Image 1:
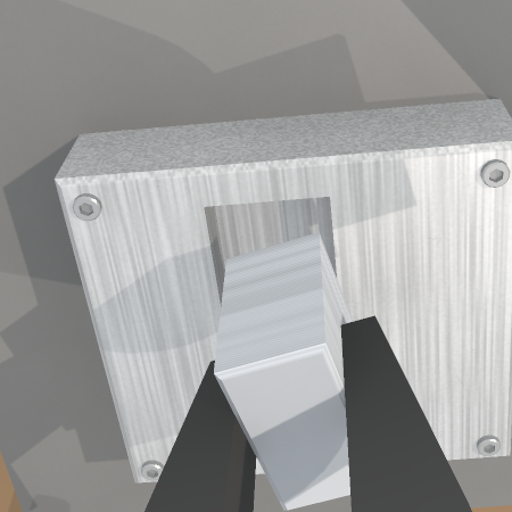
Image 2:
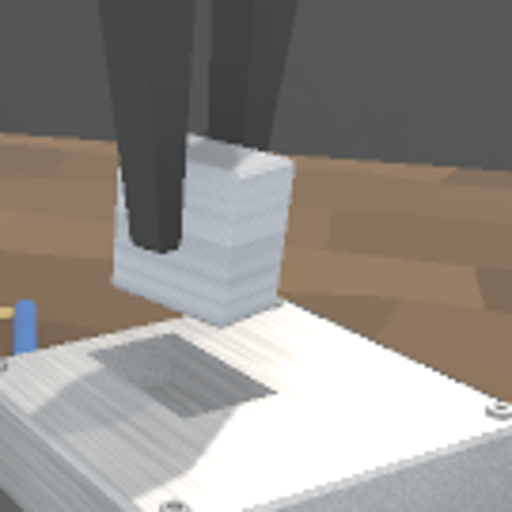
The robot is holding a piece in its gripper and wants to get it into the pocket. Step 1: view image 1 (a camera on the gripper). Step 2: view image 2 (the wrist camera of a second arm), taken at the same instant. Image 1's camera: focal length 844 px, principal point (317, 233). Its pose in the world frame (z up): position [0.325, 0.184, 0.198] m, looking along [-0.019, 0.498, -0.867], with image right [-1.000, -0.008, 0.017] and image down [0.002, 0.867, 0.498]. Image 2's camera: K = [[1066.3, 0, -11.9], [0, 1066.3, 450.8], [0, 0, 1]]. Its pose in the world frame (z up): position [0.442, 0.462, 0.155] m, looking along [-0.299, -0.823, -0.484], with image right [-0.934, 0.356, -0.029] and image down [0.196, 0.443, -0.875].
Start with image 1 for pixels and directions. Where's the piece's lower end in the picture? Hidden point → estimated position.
(300, 310)

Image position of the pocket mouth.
(277, 285)

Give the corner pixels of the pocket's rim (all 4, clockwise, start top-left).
(203, 206), (329, 196), (343, 355), (230, 364)

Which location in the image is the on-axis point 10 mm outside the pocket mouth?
(276, 314)

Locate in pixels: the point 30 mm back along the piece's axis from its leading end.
(303, 427)

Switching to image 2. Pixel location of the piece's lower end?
(191, 299)

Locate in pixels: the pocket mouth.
(177, 372)

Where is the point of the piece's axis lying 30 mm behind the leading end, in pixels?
(204, 159)

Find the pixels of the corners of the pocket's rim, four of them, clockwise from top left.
(85, 352), (173, 332), (279, 393), (183, 419)

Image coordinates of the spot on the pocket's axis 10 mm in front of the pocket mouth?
(180, 329)

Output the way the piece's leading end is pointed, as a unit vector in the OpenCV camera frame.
[0.01, 0.86, 0.50]

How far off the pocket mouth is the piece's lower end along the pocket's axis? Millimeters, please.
14.7 mm

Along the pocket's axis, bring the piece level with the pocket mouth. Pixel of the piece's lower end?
(187, 361)

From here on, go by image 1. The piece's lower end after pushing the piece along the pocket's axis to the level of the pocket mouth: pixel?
(300, 267)

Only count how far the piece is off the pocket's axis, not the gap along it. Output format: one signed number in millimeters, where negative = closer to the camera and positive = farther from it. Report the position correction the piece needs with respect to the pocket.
4.3

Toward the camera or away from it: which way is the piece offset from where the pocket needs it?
Toward

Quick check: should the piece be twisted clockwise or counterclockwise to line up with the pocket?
clockwise

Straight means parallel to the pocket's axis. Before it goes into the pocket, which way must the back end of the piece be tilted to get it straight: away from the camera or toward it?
The back end must be tilted 2° toward the camera.

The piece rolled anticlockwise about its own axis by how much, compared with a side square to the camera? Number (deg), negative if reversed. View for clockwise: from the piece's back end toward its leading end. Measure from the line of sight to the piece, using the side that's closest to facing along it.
18
